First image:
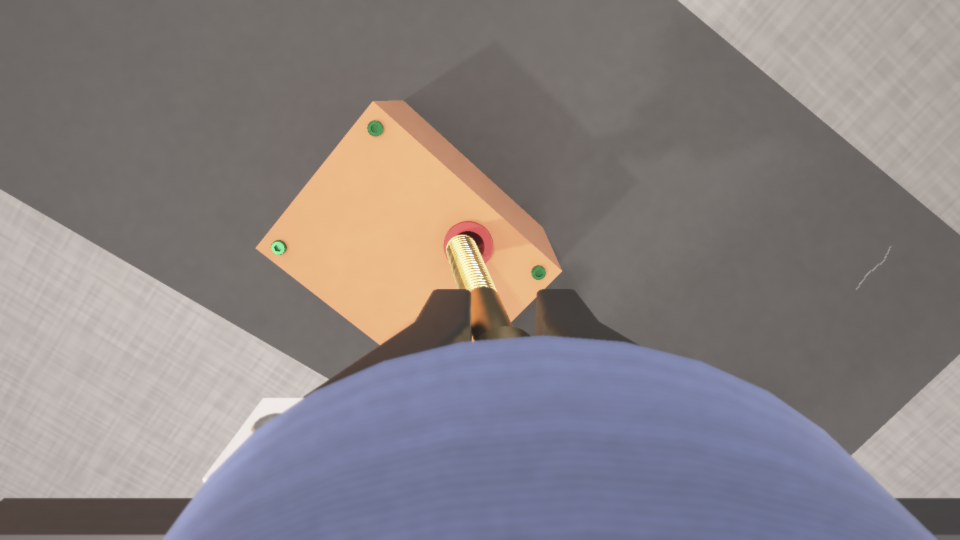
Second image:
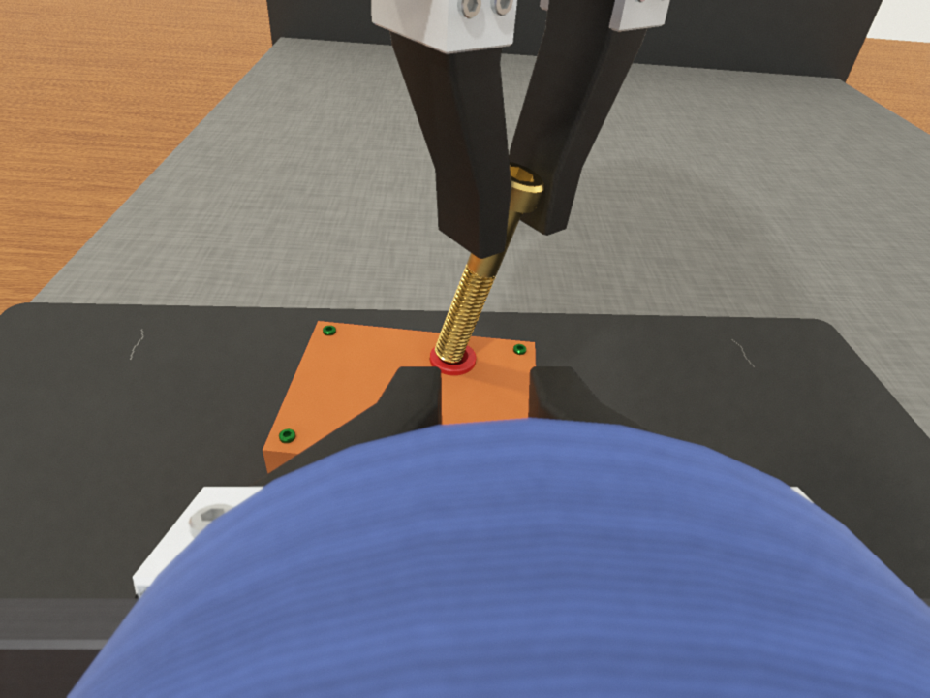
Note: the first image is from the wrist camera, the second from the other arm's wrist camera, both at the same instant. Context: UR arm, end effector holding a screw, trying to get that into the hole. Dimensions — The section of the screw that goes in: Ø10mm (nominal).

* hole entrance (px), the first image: [468, 246]
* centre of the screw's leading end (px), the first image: [461, 248]
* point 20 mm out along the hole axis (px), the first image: [466, 265]
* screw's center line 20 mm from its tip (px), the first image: [471, 276]
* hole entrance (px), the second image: [453, 355]
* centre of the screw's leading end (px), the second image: [448, 353]
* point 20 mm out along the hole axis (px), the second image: [456, 307]
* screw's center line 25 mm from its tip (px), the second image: [471, 294]
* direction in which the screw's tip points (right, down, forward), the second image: [-0.31, 0.73, 0.61]
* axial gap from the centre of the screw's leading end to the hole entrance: 1.9 mm
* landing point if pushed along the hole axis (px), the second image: [448, 357]
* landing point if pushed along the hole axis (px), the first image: [461, 246]

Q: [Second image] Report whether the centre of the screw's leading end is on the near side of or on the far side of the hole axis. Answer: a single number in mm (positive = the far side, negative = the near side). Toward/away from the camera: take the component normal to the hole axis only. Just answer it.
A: -1.4

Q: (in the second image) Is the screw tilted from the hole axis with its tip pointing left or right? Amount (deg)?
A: 14° left

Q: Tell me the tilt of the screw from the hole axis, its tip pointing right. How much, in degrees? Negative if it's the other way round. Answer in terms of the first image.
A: -12

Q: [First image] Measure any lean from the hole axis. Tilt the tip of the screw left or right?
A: Right
